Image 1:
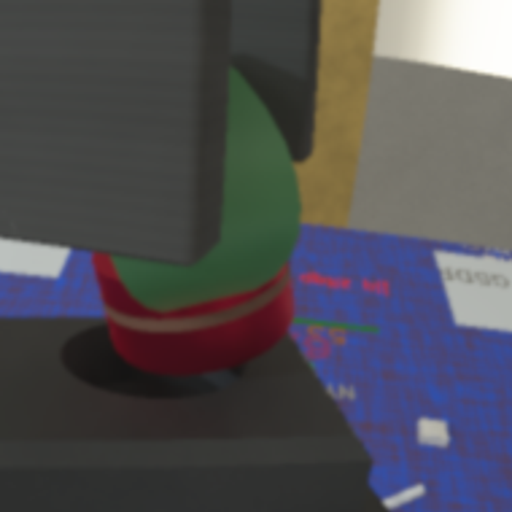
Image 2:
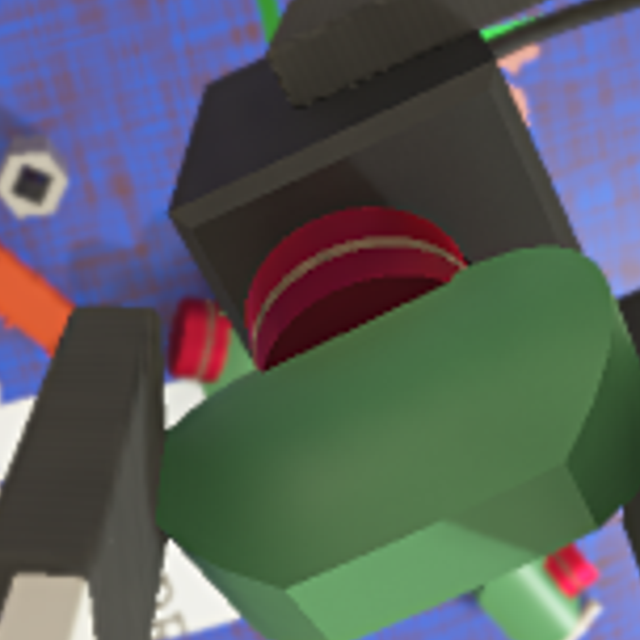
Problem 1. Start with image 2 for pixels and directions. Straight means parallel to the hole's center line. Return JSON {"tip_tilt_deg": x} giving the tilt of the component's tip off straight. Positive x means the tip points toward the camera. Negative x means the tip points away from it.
{"tip_tilt_deg": 13}
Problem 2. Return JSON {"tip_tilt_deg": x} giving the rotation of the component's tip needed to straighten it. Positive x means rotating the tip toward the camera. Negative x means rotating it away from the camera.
{"tip_tilt_deg": -13}
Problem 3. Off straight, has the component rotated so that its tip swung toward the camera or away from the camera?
Toward the camera
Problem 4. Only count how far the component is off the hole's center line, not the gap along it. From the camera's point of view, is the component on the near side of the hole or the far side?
The near side.
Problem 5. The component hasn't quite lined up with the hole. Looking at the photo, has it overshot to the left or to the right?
It has overshot to the left.
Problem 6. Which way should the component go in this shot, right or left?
It should go right.
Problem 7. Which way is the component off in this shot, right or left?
It's off to the left.
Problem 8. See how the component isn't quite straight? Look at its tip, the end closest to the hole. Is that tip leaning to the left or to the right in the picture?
Left
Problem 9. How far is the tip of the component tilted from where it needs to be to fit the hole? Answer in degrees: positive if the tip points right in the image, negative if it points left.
-9°
